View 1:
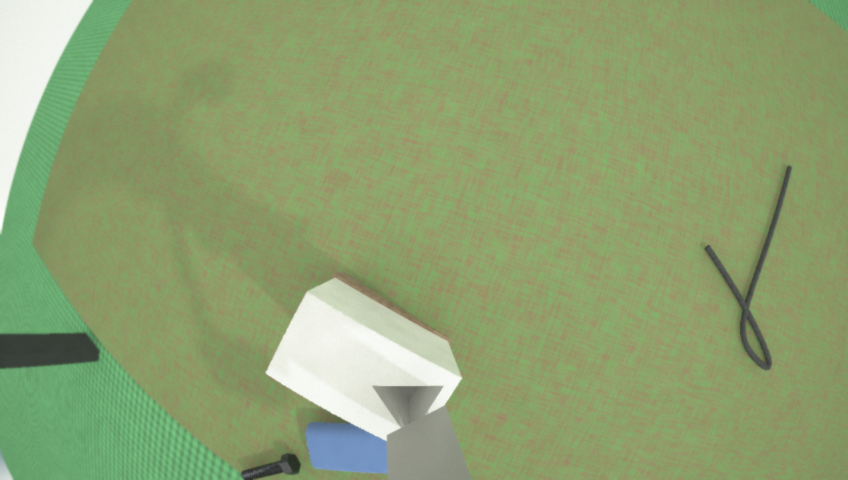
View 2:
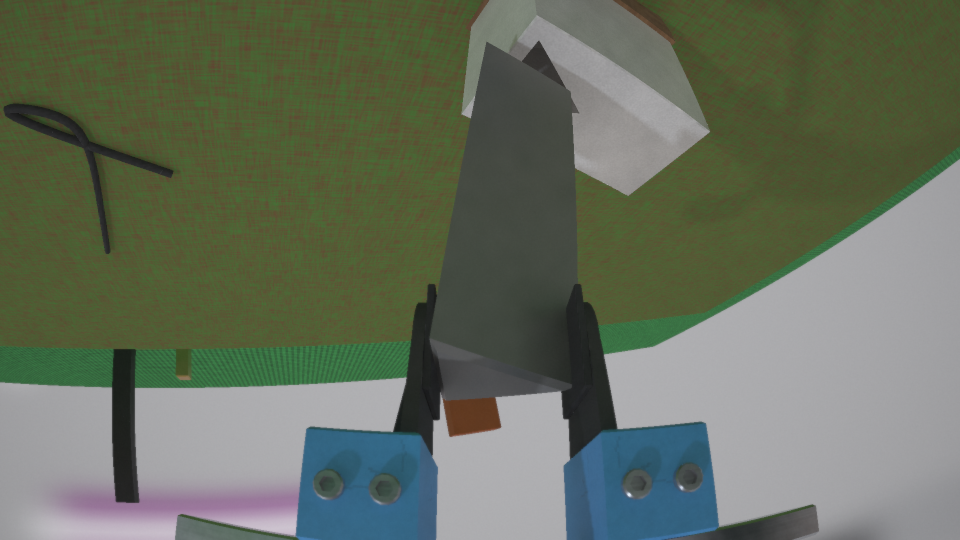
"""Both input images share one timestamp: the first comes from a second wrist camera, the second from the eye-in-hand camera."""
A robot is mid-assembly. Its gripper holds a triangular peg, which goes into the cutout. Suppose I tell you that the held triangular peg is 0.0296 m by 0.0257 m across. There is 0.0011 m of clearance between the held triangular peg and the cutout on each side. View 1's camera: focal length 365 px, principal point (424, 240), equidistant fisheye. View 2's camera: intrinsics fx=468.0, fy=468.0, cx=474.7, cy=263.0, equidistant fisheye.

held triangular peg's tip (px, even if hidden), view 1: (424, 432)
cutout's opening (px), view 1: (408, 404)
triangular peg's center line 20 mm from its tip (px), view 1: (430, 457)
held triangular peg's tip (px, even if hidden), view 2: (514, 83)
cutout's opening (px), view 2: (534, 88)
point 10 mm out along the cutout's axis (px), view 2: (535, 107)
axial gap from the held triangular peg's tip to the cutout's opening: 10.6 mm
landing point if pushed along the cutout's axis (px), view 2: (513, 64)
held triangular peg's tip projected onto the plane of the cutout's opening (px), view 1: (424, 421)

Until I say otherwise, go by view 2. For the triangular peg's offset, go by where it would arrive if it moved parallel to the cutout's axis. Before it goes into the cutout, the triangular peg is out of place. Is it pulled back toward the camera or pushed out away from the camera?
Pulled back

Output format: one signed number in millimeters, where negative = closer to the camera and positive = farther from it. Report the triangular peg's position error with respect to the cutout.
-10.1

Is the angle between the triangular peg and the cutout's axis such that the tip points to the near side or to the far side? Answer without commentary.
far side

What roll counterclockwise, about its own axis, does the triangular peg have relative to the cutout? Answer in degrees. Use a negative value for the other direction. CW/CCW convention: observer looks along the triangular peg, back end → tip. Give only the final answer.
30

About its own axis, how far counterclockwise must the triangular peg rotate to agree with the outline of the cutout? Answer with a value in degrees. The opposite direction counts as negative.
-30

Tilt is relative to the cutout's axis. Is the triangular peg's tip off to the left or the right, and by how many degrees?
The right, 3°

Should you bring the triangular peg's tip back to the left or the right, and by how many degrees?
The left, 3°
